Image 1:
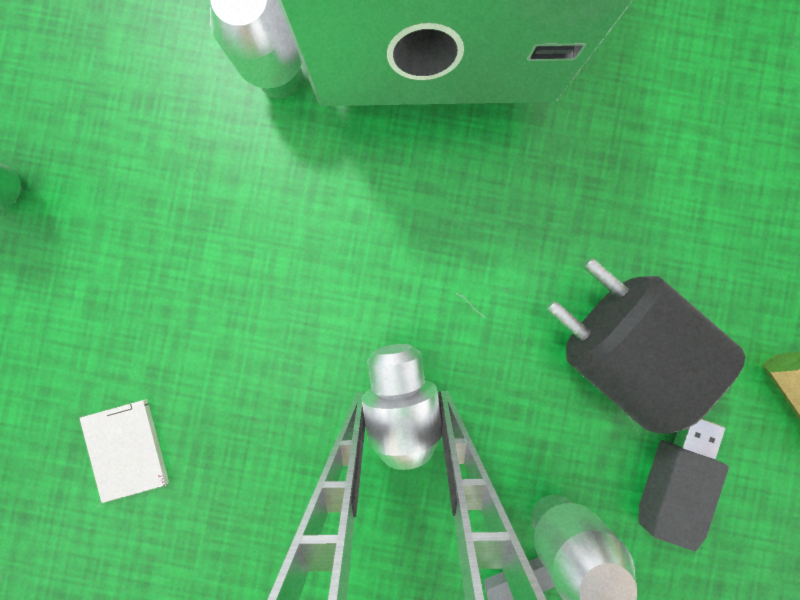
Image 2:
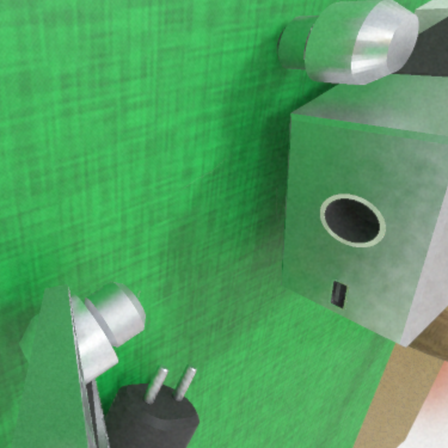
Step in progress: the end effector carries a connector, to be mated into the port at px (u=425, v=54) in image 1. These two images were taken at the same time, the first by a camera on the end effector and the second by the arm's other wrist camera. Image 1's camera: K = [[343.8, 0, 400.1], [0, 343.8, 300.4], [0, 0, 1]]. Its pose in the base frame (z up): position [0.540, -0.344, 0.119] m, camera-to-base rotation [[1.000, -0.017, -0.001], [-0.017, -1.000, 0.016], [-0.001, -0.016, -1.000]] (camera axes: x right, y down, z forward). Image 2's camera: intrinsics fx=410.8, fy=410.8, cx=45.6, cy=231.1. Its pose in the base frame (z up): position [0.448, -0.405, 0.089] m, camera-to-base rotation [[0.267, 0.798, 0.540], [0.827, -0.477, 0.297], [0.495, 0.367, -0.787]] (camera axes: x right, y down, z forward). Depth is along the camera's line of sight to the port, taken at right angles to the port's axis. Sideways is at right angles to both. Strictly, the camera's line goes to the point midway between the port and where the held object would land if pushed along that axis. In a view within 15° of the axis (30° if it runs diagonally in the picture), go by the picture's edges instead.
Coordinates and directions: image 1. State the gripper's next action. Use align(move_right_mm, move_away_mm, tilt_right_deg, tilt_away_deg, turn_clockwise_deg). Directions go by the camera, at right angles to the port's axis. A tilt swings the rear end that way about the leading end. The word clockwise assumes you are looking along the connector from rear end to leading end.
align(10.6, -15.9, -7, -7, 0)
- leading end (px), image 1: [393, 349]
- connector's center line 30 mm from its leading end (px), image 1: [406, 440]
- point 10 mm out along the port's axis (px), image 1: [425, 91]
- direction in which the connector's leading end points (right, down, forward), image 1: [-0.13, -0.99, -0.11]
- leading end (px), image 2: [133, 300]
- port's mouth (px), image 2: [350, 221]
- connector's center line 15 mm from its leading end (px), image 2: [91, 328]
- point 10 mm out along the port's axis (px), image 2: [332, 235]
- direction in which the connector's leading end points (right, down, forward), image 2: [0.84, -0.52, 0.13]
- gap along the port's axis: 80 mm
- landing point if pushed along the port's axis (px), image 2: [305, 181]
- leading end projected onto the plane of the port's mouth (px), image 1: [388, 93]
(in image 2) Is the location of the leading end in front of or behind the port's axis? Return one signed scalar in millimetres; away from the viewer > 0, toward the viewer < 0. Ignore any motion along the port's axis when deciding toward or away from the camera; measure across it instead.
+1
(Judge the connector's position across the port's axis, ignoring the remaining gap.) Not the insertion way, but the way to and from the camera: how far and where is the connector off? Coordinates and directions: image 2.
1 mm too far from the camera
